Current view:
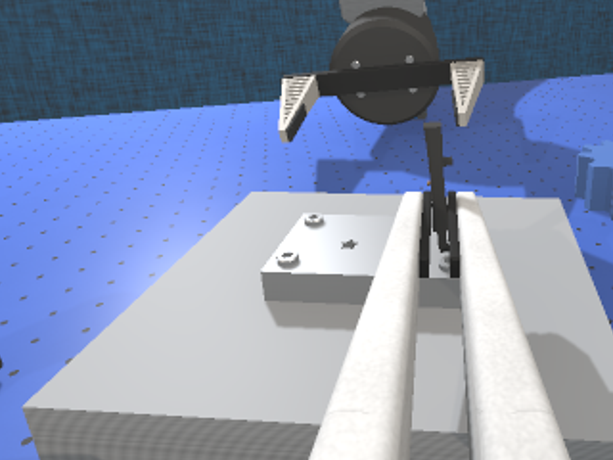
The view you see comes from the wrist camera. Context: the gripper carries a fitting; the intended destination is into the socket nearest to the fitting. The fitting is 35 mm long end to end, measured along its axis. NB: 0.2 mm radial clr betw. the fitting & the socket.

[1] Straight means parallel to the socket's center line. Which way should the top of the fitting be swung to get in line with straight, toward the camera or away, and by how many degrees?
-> Toward the camera, 5°
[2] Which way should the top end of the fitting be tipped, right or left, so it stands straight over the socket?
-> It should be tipped right.
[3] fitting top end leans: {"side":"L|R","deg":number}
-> {"side":"L","deg":4}
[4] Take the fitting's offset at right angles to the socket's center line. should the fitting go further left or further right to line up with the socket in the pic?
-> further right
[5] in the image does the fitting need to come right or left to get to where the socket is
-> right
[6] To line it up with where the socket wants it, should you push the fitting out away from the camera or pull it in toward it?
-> Push out
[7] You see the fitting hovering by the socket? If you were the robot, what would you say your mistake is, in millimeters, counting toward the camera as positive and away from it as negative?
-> +3.8 mm
